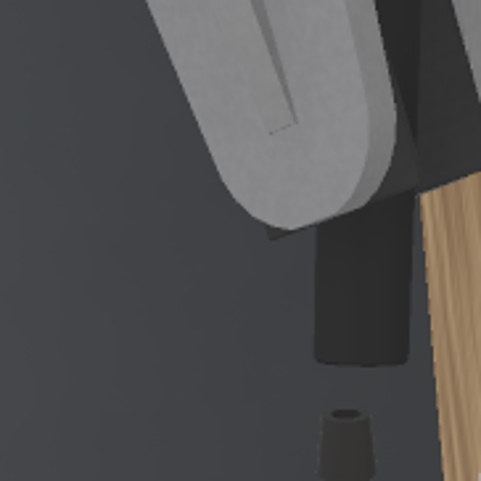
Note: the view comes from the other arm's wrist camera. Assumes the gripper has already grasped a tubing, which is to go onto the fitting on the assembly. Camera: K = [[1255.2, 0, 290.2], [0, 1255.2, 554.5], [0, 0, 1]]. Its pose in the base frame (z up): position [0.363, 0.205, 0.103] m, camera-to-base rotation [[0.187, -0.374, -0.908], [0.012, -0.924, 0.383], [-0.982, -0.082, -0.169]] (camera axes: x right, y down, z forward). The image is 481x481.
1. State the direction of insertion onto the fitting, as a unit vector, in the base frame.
[-0.71, -0.68, -0.17]
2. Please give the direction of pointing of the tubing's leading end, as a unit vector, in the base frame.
[-0.60, -0.80, -0.11]
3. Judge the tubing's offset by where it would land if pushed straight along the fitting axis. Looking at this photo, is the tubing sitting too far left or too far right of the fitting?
It's sitting too far right.
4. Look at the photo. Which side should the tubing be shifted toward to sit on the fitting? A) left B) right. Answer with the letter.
A
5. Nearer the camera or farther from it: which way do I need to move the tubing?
Nearer the camera.
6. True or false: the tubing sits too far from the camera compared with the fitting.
True
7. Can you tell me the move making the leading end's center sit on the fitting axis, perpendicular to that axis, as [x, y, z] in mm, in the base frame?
[1.0, -1.5, 1.7]
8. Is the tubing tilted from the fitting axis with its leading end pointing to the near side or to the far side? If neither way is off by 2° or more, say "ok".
Near side
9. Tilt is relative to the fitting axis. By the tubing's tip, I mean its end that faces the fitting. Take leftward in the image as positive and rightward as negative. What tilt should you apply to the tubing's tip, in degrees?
-2°
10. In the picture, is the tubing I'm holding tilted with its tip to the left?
Yes
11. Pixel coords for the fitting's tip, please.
x=346, y=414
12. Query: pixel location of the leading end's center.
x=360, y=361
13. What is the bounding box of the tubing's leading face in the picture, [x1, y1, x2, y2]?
[313, 356, 408, 367]
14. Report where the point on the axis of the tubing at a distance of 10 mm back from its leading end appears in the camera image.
x=363, y=251
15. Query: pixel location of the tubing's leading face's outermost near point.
x=361, y=367
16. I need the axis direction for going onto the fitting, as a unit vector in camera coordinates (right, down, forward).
[0.03, 0.91, 0.42]
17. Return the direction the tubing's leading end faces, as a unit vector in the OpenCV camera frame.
[-0.01, 0.97, 0.25]
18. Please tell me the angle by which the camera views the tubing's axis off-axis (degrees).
84°
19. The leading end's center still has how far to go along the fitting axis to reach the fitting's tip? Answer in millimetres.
4.4 mm
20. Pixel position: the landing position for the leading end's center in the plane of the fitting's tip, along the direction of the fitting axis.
x=361, y=407
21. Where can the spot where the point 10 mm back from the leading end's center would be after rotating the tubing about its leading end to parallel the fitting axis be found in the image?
x=360, y=254
